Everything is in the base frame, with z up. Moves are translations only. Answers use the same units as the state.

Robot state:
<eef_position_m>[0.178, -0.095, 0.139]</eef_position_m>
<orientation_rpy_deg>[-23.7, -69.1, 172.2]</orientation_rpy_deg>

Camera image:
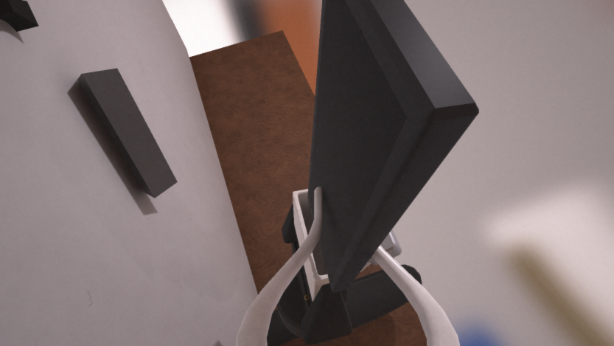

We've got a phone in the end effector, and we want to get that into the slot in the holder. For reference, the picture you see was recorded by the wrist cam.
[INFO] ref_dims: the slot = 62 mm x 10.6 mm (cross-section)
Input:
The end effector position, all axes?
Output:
[0.178, -0.095, 0.139]
